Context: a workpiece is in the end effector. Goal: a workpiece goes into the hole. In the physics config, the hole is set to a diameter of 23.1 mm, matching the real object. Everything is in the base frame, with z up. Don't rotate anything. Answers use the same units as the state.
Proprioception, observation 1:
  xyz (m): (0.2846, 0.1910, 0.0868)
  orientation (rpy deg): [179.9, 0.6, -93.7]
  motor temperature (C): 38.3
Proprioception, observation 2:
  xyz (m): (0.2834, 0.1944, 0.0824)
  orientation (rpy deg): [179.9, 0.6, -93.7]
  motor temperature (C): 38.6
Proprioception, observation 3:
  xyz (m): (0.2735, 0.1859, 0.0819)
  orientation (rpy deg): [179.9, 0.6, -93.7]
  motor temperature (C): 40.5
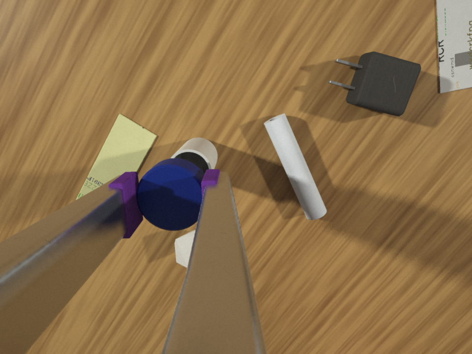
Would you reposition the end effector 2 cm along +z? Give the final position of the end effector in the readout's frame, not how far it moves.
(0.2735, 0.1859, 0.1019)

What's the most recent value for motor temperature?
40.5 C
